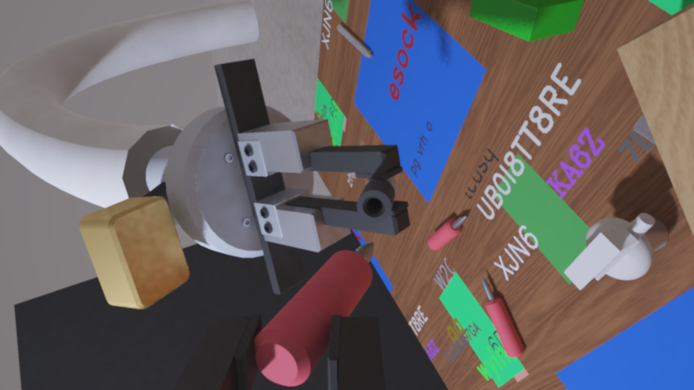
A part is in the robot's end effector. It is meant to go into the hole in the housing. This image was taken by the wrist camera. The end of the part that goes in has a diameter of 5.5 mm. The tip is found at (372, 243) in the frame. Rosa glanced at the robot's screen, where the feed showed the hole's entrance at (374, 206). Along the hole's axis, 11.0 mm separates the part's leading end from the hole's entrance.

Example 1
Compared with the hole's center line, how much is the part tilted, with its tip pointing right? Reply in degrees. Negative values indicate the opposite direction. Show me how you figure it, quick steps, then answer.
Tip at (372, 243)
50 mm back along its center line: (307, 324)
If it were straight, that would be at (344, 331)
The difference has a component of 37.1 px left
At about 4.25 px/mm, that's 37.1 / 4.25 = 8.7 mm
Its rear end leans asin(8.7 / 50) = 10° that way, so its tip points right
Answer: 10
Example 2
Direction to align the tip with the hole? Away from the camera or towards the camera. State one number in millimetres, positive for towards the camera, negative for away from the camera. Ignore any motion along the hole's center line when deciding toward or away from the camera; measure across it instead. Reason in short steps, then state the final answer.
Tip at (372, 243), hole at (374, 206)
Gap along the axis ≈ 11.0 mm
Pushed straight in, it lands at (377, 230)
Its miss has a component of 21.3 px away from the camera
Scale that way ≈ 2.58 px/mm
Offset = 21.3 / 2.58 = 8.3 mm
Answer: 8.3
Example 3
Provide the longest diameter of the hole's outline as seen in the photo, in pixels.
17 px
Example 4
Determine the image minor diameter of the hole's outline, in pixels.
16 px
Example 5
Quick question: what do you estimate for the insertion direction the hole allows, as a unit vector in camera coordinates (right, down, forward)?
[0.20, -0.31, 0.93]
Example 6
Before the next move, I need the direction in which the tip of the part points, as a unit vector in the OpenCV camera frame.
[0.37, -0.29, 0.88]
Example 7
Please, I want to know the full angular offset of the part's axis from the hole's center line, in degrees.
10°
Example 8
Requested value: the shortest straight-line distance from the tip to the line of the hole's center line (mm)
9.1 mm
